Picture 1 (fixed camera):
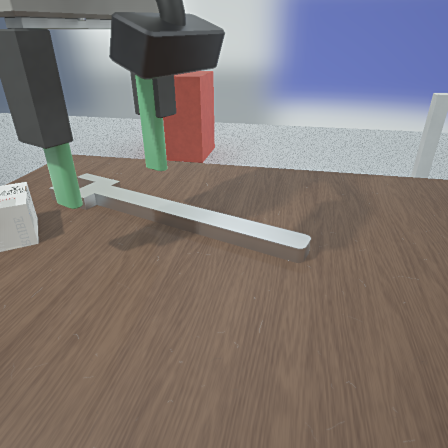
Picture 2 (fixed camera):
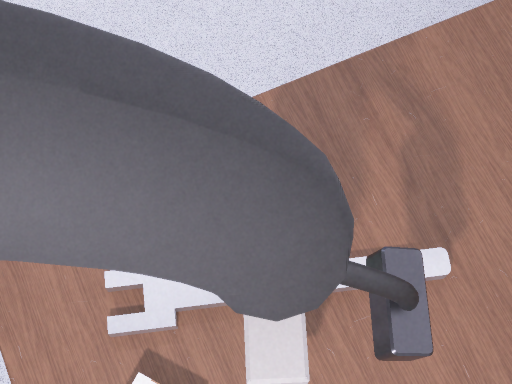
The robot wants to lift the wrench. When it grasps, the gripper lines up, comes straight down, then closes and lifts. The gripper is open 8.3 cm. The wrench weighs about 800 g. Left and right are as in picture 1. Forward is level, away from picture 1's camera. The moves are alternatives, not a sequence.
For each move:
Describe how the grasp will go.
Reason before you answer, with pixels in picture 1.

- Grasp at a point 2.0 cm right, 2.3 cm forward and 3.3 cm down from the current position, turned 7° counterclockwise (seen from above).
Open fingertips: (121, 225) and (175, 191)
Their height above the table: 1.6 cm
Way in: clear.
Between the pads: nothing. They close 0.2 cm short of it.
Answer: The fingers miss it, and close on air.

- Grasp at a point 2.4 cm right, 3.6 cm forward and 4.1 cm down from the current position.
Open fingertips: (127, 225) and (185, 194)
Their height above the table: 0.7 cm
Way in: clear.
The fingers overlap it by 0.7 cm from their tips.
Width at the pads: 2.4 cm
Once gripped, the pads press on it about 5° from head-on.
Weight: about 800 g
Center of mass: (157, 209), 0.1 cm horizontally from the middle of where it's gripped
The pads can hold that.
Answer: It's held firmly, and lifts cleanly.

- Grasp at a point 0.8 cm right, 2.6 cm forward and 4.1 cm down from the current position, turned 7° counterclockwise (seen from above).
Open fingertips: (109, 232) and (164, 196)
Their height above the table: 0.8 cm
Way in: clear.
The fingers overlap it by 0.6 cm from their tips.
Width at the pads: 2.3 cm
Once gripped, the pads press on it head-on.
Weight: about 800 g
Center of mass: (157, 209), 1.0 cm horizontally from the middle of where it's gripped
The pads can hold that.
Answer: It's held firmly, and lifts cleanly.
